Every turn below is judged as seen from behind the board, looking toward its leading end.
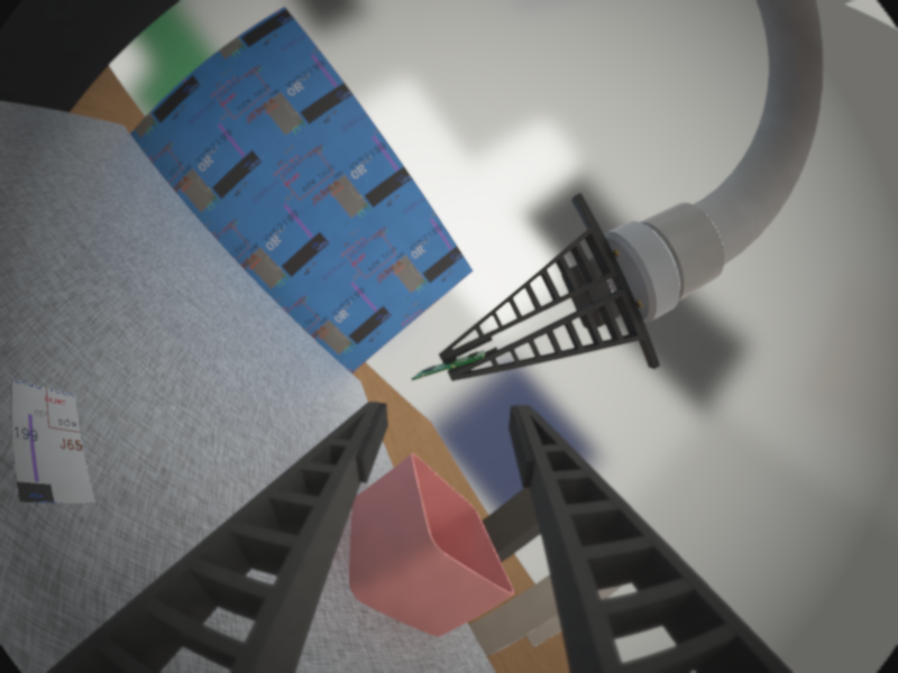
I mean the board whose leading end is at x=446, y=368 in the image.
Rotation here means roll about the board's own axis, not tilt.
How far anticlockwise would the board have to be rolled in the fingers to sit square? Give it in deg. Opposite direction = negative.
-7
